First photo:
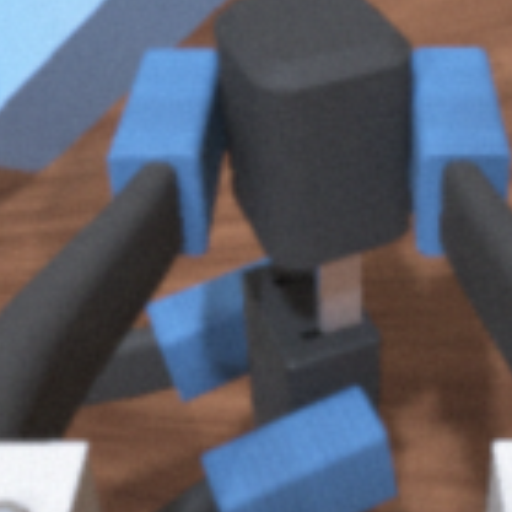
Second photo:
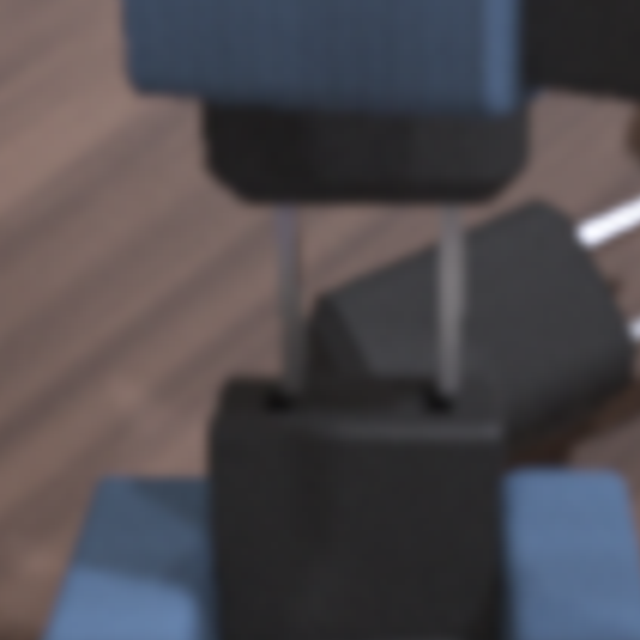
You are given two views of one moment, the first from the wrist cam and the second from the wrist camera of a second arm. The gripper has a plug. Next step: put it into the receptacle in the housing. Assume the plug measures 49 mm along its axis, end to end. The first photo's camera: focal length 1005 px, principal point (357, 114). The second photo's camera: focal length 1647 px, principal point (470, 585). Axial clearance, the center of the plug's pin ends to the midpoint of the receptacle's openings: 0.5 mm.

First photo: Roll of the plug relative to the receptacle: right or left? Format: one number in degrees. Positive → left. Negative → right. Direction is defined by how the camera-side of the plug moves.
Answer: -1
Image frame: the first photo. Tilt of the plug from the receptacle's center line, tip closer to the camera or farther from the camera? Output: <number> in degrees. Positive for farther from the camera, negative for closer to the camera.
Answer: 1
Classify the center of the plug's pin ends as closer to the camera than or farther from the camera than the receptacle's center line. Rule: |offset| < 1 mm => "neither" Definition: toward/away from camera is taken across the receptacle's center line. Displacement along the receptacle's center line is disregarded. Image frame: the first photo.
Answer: neither
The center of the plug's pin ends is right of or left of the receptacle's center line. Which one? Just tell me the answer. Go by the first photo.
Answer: right
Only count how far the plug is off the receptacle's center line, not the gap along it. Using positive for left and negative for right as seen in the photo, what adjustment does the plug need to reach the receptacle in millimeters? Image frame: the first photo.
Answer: +3 mm
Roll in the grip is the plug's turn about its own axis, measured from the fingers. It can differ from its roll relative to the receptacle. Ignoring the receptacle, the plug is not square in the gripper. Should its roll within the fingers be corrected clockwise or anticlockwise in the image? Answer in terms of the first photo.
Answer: Clockwise
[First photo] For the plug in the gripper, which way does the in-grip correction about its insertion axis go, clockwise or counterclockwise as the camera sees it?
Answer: clockwise
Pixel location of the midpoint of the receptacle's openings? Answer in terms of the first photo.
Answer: (308, 302)
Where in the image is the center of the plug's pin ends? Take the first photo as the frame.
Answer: (324, 300)
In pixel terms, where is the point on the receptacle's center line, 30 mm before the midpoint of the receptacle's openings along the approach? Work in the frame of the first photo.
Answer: (302, 142)
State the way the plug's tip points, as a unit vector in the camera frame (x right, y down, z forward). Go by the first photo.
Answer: [0.02, 0.84, 0.54]
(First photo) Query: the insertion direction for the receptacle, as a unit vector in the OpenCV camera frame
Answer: [0.00, 0.84, 0.54]
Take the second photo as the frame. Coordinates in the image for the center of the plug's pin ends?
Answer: (372, 385)
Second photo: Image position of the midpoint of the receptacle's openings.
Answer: (357, 400)
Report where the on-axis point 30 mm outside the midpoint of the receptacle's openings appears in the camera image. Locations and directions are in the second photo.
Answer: (348, 4)
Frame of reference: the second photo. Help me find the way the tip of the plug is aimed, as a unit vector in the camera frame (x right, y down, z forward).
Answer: [-0.01, 0.91, 0.42]
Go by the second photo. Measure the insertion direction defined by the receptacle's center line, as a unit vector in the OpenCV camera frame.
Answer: [-0.01, 0.92, 0.40]
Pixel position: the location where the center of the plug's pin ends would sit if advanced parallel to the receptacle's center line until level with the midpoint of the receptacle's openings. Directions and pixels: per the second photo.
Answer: (372, 391)
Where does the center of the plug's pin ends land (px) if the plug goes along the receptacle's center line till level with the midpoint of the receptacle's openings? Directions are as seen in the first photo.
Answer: (324, 302)
